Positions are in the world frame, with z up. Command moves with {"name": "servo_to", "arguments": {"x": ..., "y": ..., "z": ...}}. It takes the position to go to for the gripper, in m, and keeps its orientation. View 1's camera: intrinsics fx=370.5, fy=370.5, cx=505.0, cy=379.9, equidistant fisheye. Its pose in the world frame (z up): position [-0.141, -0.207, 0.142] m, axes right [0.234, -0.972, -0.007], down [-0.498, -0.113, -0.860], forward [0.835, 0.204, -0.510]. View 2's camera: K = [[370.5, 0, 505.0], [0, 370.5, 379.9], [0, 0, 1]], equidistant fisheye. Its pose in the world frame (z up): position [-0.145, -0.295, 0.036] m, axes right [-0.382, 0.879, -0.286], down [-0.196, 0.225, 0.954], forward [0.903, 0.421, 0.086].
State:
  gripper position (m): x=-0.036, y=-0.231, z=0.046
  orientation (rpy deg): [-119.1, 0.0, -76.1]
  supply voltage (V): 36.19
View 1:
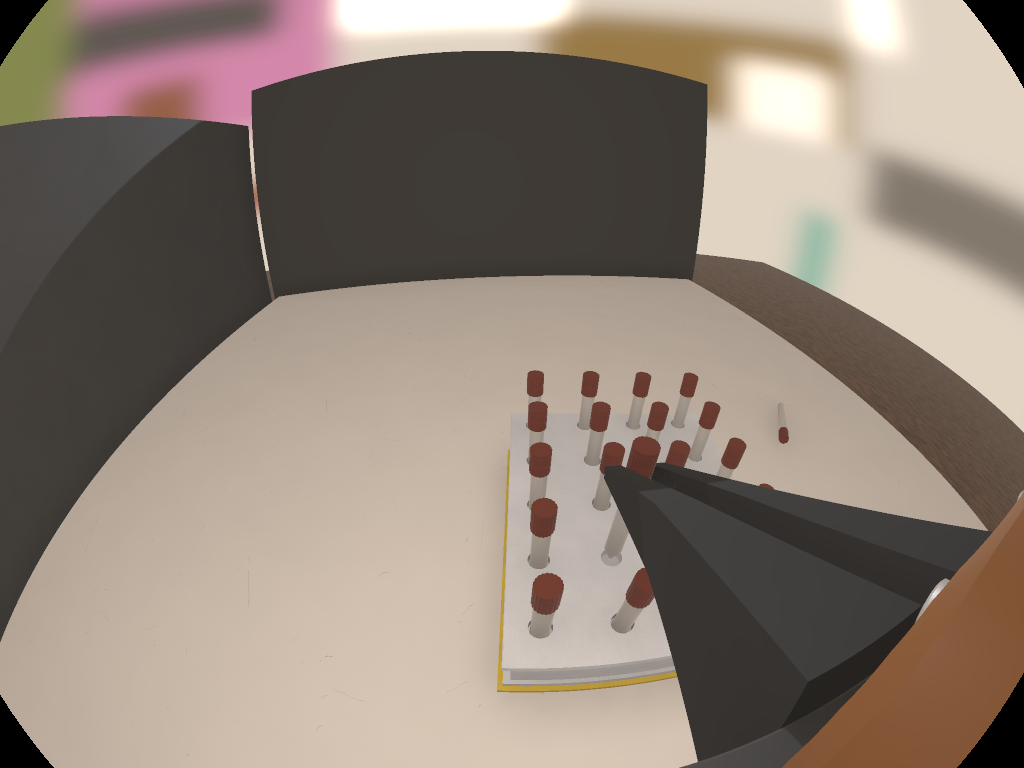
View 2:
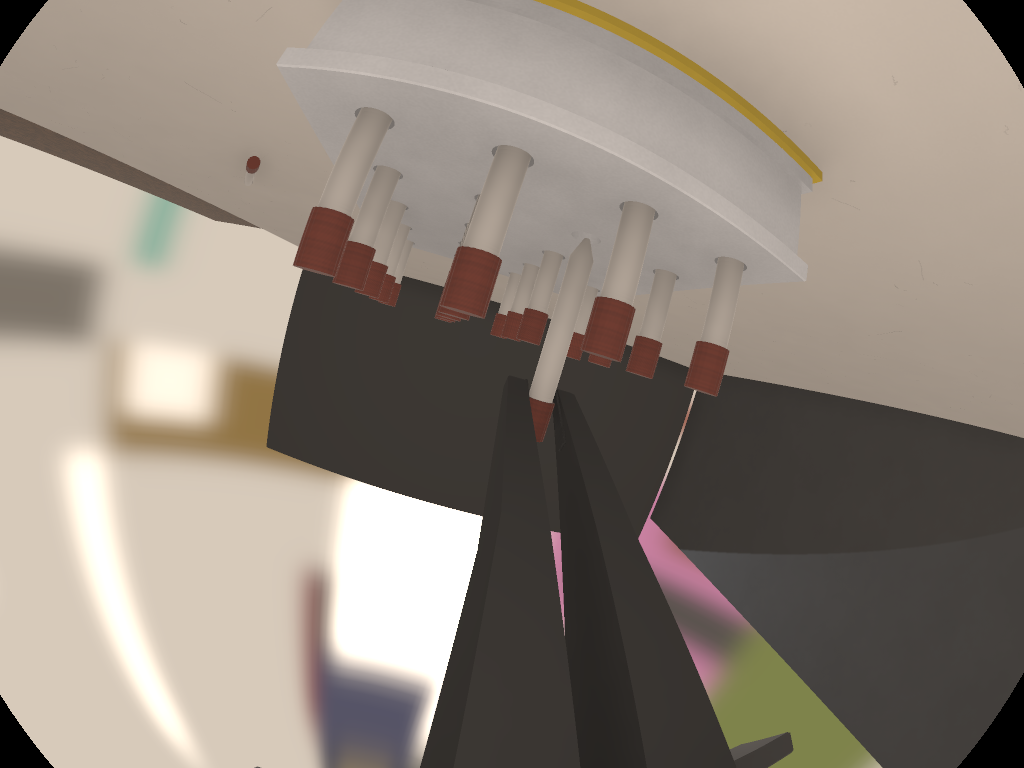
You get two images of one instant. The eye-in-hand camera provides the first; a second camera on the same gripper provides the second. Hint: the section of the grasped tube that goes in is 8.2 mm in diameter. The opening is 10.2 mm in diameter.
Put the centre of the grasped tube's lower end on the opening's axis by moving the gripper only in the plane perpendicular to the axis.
{"name": "servo_to", "arguments": {"x": -0.036, "y": -0.232, "z": 0.046}}
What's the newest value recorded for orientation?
[-119.1, 0.0, -76.1]
